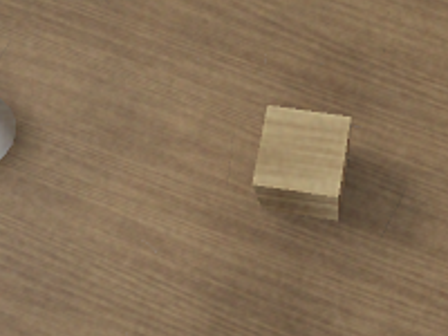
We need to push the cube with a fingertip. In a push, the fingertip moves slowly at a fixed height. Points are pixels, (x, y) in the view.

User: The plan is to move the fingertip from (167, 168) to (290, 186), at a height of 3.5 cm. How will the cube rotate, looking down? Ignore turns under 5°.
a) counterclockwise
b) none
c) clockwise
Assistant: a
